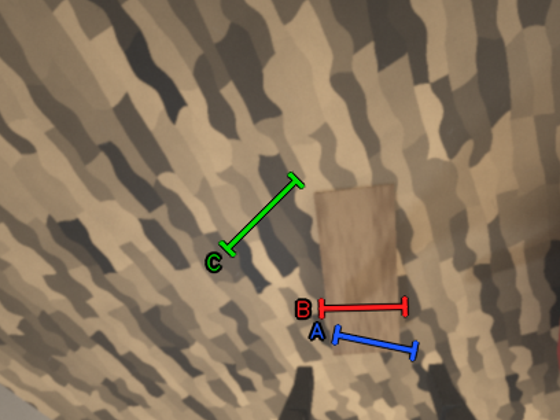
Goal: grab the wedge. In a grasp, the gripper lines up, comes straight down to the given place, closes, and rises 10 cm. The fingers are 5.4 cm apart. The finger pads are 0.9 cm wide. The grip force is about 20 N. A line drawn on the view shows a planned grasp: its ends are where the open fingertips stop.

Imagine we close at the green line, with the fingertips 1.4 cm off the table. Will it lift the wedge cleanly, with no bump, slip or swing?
No.
